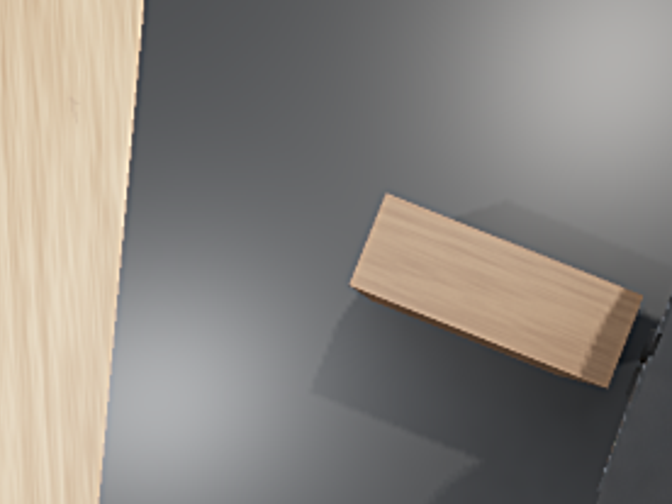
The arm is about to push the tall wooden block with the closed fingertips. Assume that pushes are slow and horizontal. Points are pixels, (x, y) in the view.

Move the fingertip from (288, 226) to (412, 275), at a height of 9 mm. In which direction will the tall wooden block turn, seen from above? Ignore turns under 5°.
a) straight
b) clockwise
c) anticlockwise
a

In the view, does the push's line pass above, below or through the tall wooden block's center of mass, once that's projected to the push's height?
Through it

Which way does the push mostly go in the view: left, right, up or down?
right
